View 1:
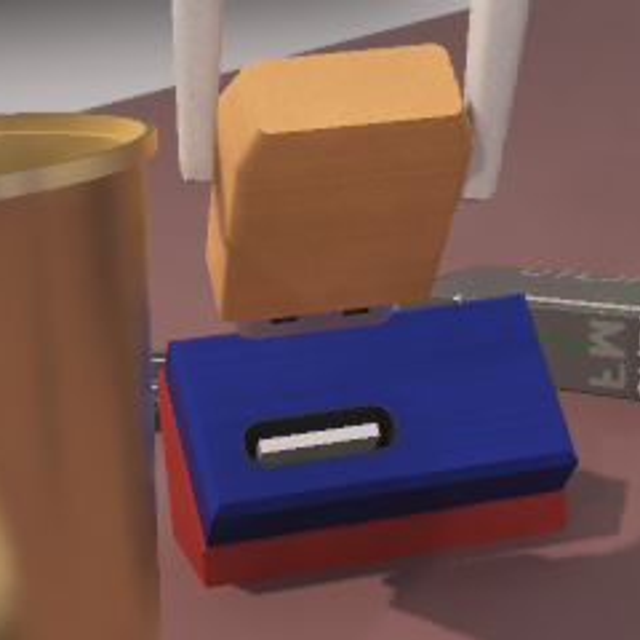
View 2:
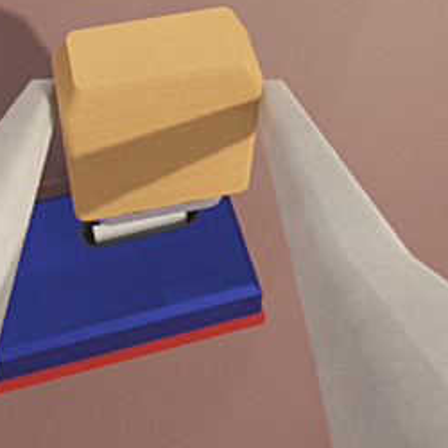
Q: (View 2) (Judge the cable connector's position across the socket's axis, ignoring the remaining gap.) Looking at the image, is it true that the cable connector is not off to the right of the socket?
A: No
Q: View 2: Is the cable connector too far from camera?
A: No
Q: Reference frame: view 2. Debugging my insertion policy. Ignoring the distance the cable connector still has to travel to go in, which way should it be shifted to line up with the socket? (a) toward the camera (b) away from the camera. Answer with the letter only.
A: b
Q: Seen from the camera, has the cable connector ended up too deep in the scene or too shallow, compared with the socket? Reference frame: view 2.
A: Too shallow
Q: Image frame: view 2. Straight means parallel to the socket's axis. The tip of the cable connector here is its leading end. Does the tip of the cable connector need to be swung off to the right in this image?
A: Yes.
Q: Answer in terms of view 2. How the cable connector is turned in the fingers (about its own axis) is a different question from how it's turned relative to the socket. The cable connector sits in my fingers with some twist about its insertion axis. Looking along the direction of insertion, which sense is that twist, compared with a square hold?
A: Counterclockwise
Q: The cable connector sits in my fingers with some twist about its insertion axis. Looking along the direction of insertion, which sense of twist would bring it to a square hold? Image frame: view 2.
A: Clockwise
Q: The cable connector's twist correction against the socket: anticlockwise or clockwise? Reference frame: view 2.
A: The twist correction is anticlockwise.
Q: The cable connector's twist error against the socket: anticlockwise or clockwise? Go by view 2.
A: The twist error is clockwise.
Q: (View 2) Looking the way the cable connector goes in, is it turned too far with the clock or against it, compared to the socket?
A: With it
